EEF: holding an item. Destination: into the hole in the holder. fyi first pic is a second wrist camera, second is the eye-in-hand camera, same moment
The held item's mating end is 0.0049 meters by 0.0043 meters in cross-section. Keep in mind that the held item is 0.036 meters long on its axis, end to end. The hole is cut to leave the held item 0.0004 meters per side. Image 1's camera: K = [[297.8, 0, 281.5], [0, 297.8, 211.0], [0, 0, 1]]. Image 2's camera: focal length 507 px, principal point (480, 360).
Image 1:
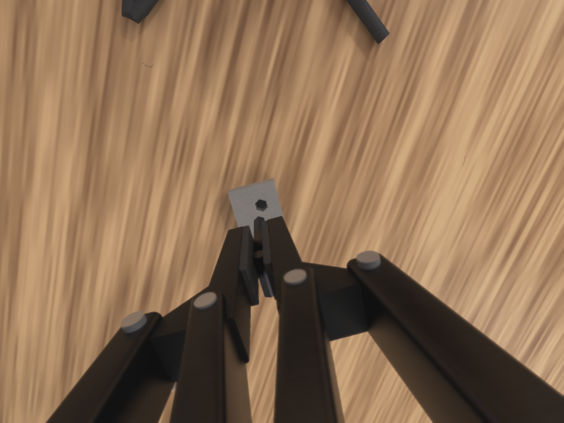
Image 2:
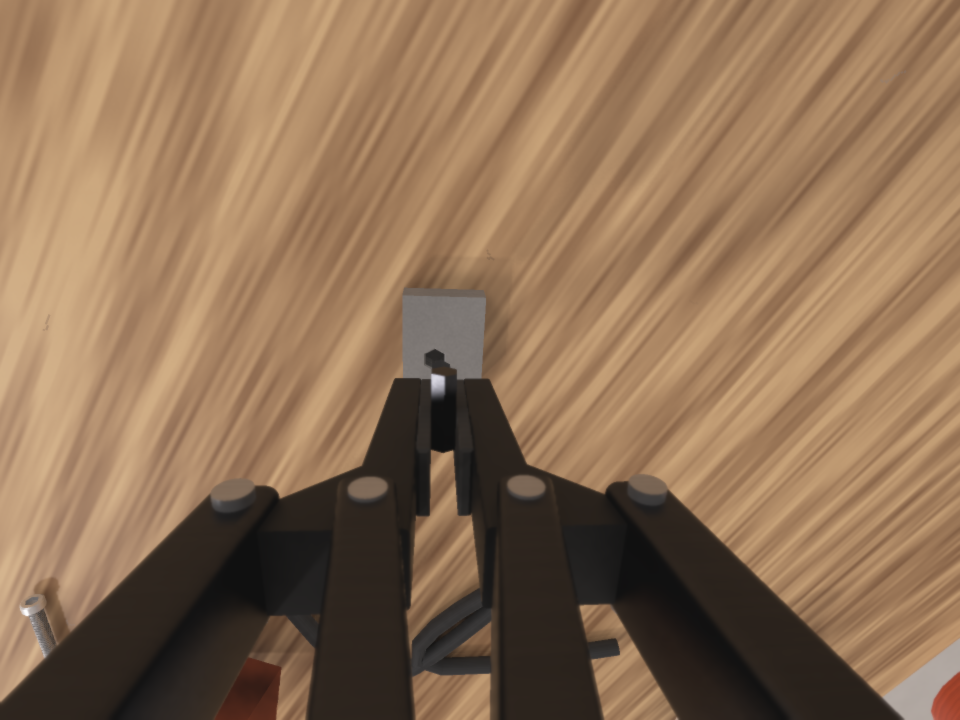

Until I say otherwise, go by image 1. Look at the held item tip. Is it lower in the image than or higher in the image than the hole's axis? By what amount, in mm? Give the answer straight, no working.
Lower, 3.4 mm

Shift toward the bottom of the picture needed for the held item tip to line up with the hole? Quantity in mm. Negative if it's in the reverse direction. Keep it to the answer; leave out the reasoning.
-3.4

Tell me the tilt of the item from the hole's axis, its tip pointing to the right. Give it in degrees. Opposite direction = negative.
-1

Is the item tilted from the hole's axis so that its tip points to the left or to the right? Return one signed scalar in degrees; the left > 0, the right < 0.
1

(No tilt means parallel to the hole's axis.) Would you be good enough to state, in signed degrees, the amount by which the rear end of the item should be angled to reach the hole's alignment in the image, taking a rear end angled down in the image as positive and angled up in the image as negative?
-4°
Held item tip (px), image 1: (259, 221)
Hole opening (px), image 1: (261, 205)
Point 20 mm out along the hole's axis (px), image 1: (260, 218)
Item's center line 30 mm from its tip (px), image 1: (261, 255)
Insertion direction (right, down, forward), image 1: [-0.06, -0.26, 0.96]
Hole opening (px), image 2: (434, 359)
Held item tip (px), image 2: (440, 368)
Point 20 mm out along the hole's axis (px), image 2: (435, 393)
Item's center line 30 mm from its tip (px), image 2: (442, 424)
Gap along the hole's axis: 13.0 mm
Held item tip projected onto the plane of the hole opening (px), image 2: (440, 348)
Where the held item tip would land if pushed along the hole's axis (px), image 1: (259, 213)
